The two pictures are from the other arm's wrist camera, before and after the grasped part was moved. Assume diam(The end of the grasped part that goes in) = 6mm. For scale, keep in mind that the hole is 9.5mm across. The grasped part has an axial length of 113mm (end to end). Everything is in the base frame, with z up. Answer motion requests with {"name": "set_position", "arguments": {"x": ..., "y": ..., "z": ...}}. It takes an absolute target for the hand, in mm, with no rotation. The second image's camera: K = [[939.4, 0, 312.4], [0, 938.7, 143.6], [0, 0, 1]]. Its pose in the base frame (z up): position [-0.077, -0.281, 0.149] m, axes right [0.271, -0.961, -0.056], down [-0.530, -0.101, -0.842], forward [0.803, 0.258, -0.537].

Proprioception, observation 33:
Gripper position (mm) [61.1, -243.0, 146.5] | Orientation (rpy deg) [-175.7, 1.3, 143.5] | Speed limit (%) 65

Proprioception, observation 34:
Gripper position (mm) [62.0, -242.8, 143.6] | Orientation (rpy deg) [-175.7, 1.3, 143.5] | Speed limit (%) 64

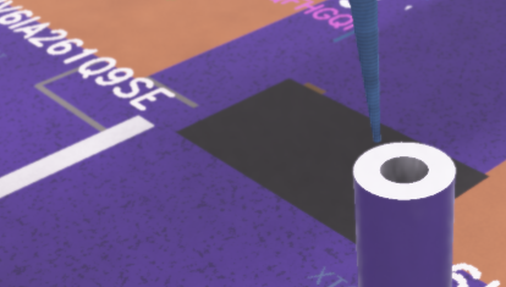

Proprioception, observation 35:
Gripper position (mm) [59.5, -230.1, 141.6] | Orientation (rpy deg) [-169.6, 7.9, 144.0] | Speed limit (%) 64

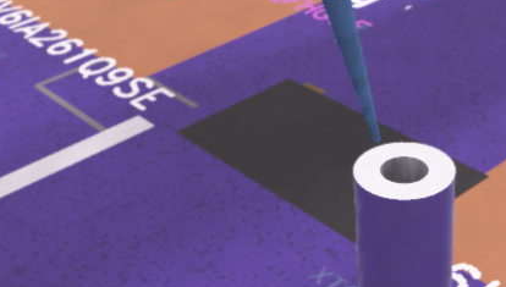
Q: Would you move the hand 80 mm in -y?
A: {"name": "set_position", "arguments": {"x": 59.5, "y": -310.1, "z": 141.6}}

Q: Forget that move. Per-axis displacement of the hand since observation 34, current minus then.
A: [-2.5, 12.7, -2.0]

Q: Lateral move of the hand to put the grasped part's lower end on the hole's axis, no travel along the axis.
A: {"name": "set_position", "arguments": {"x": 72.5, "y": -232.3, "z": 141.6}}
